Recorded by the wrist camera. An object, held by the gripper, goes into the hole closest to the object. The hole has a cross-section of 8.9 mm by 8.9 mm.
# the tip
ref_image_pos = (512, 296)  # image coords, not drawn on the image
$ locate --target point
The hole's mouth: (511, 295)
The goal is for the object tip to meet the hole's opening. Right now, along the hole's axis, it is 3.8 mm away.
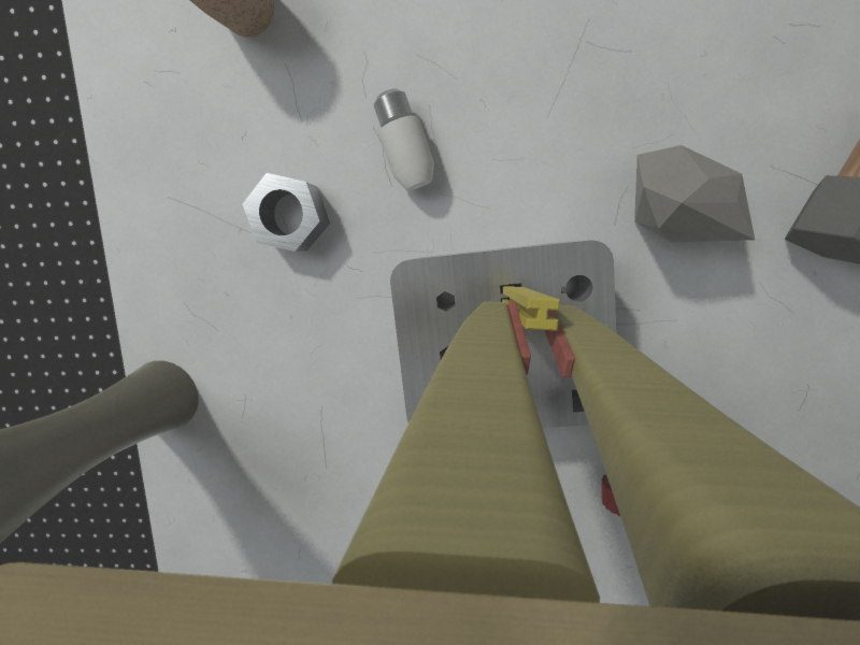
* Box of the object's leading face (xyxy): [502, 286, 523, 307]
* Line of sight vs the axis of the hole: 10°
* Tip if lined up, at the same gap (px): (512, 296)
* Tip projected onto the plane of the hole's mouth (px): (511, 295)
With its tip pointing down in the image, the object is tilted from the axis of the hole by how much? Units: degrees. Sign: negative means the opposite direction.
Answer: 2
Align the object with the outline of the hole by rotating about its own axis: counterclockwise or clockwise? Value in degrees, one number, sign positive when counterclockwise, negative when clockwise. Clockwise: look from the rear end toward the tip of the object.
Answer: 9
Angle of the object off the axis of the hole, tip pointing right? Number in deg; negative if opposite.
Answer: 0
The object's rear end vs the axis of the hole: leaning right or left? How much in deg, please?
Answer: 0°
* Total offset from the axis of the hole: 0.3 mm
